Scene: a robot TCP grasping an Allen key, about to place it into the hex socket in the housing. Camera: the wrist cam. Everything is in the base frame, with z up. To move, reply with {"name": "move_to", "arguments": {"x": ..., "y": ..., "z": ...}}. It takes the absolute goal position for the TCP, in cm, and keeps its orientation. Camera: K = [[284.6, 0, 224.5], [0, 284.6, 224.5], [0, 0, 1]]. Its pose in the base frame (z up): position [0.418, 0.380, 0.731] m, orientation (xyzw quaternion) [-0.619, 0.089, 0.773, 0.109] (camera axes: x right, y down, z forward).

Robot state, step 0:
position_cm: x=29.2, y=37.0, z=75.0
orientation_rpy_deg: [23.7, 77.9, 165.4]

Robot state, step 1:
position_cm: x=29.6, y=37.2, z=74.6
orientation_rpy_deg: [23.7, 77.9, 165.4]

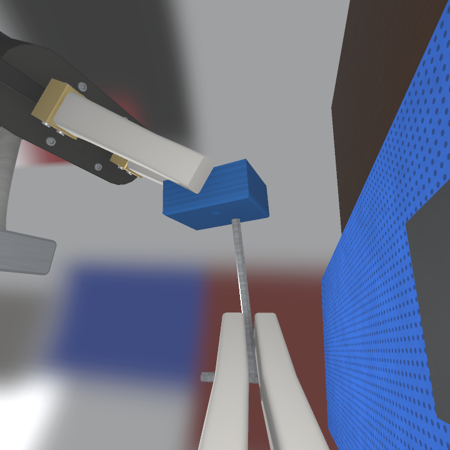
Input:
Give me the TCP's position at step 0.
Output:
x=29.2, y=37.0, z=75.0
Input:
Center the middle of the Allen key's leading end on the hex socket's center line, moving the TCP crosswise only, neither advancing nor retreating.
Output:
{"name": "move_to", "arguments": {"x": 30.1, "y": 37.1, "z": 75.4}}
